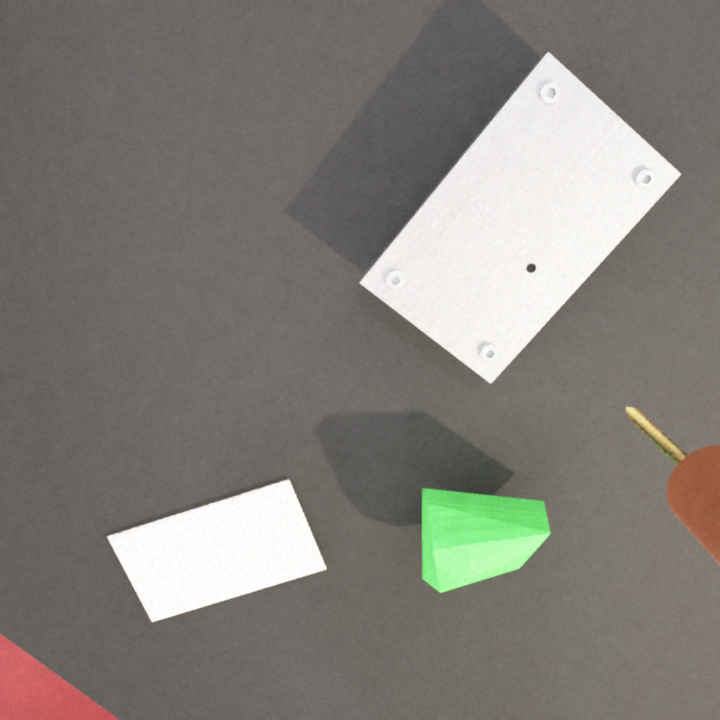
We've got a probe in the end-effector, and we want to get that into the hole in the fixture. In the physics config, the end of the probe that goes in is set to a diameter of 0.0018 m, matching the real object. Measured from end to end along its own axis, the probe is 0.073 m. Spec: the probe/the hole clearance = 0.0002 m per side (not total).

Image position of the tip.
[626, 407]

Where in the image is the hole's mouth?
[531, 268]

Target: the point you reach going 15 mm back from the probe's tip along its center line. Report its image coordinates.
[669, 448]

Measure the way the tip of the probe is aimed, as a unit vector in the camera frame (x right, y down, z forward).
[-0.06, -0.30, 0.95]

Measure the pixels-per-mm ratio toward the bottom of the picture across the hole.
4.5

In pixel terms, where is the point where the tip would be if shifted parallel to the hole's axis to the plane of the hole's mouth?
[528, 287]

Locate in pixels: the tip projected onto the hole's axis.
[631, 379]

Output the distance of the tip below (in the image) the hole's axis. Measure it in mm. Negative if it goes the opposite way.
4.3

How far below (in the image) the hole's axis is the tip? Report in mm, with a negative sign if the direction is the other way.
4.3

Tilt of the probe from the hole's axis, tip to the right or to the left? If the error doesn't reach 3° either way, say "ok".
ok

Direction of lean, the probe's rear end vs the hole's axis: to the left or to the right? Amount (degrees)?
2° right

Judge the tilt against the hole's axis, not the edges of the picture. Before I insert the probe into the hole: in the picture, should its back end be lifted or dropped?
Dropped

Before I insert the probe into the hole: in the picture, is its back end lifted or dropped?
Lifted
